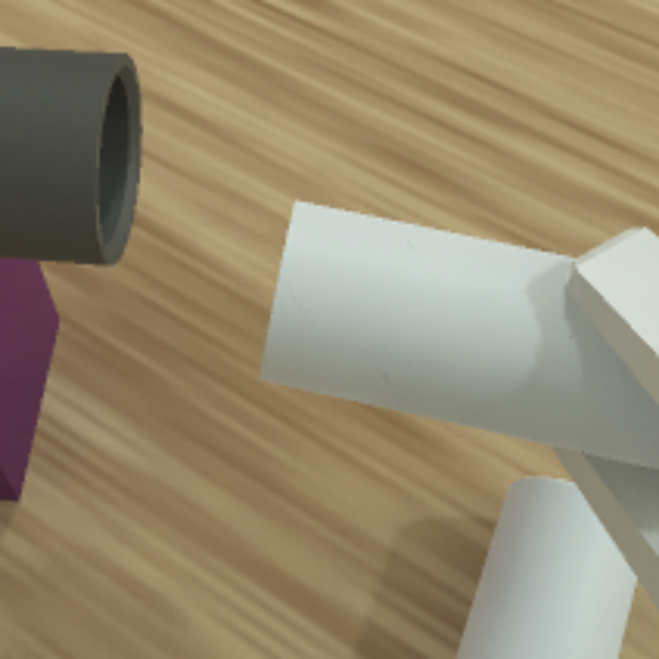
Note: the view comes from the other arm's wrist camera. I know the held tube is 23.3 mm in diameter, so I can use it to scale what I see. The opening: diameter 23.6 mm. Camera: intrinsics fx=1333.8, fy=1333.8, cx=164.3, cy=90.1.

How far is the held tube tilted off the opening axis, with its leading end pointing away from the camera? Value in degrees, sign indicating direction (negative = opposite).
-3

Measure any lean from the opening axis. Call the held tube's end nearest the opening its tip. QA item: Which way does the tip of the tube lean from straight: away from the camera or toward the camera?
The tip leans 3° toward the camera.

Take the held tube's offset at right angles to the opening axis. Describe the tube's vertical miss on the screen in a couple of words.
Too far down

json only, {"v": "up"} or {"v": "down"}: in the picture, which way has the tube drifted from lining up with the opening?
{"v": "down"}

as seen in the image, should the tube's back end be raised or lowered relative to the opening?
it should be raised.

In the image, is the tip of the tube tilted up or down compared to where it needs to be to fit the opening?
up

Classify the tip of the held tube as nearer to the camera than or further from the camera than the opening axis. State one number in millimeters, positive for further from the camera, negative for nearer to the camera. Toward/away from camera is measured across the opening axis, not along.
-8

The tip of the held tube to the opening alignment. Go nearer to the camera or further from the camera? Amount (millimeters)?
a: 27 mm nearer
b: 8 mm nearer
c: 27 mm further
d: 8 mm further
d
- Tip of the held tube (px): x=278, y=289
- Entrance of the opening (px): x=120, y=159
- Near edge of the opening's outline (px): x=101, y=154
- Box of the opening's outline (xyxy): [100, 74, 138, 243]
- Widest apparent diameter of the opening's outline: 169 px
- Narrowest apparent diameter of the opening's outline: 36 px
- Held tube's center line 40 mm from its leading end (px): x=594, y=357
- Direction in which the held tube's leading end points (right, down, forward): [-0.97, -0.19, 0.13]
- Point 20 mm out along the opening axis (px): x=263, y=169

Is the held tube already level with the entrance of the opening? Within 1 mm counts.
No
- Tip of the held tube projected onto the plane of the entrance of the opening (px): x=98, y=274
